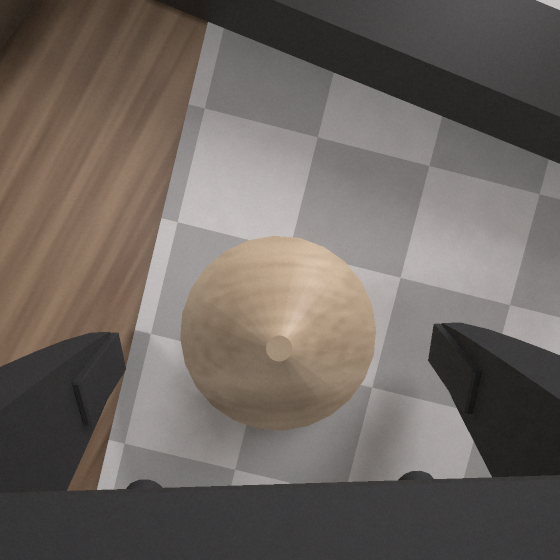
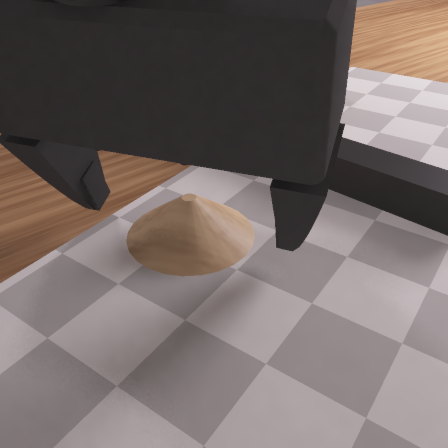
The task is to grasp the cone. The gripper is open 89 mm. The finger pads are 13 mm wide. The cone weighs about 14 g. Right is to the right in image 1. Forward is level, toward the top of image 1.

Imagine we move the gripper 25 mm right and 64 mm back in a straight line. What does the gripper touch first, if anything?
Nothing
